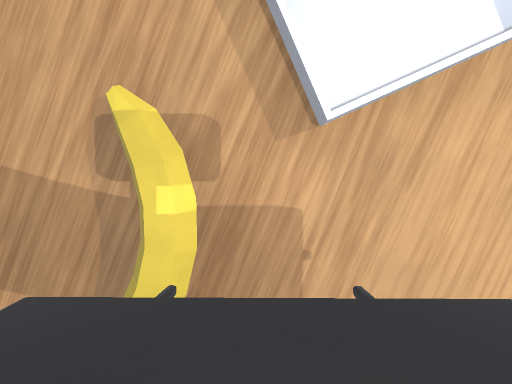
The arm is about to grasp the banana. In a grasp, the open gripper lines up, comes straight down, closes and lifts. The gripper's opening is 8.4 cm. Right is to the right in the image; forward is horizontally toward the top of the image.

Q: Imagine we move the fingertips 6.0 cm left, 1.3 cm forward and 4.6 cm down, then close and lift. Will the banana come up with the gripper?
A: Yes.
